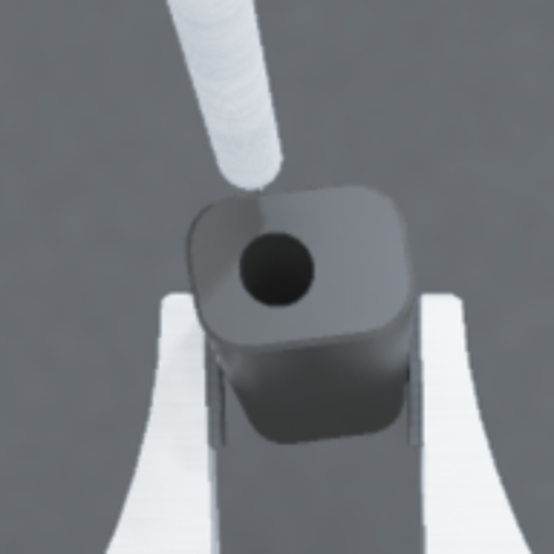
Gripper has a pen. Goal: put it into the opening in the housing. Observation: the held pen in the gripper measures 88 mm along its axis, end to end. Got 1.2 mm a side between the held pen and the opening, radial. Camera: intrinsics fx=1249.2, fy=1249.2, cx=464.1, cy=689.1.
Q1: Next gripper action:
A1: Move the pen 10.3 mm closer to the camera. Then guide it straight in.
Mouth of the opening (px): [277, 269]
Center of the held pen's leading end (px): [257, 189]
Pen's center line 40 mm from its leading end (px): [217, 28]
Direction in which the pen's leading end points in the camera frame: [-0.07, 0.00, 1.00]
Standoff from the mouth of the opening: 1.4 mm
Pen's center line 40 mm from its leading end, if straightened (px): [217, 31]
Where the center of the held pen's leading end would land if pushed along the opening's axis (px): [258, 193]
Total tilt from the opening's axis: 0.4 degrees
